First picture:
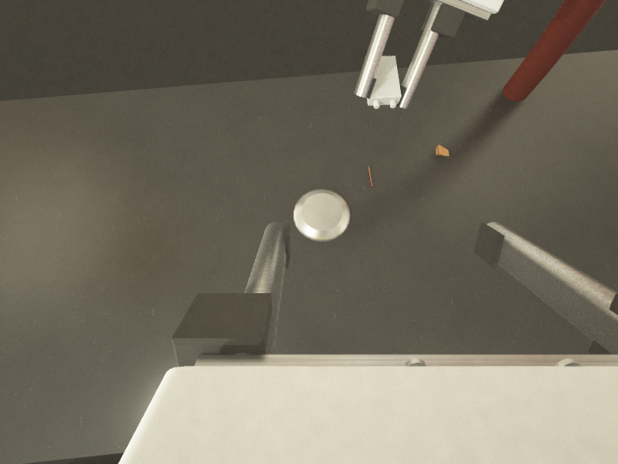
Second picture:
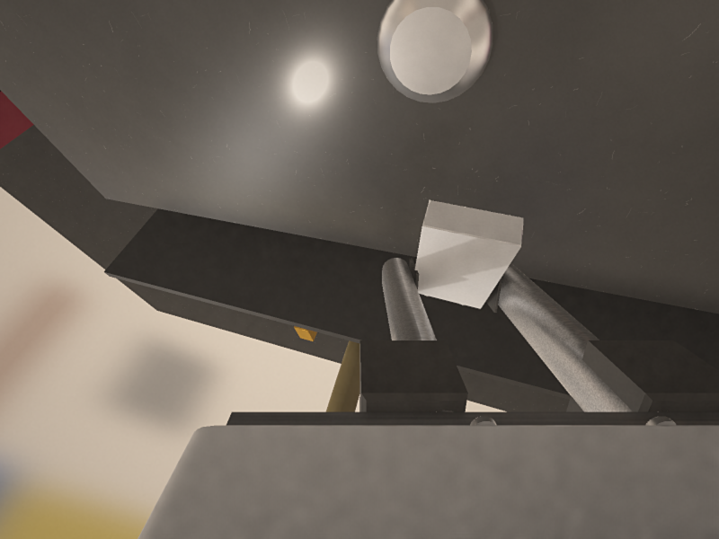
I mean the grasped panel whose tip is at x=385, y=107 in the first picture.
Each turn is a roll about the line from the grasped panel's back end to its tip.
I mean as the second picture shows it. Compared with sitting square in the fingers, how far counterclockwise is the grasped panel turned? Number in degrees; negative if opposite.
-18
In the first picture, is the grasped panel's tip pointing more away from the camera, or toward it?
Toward
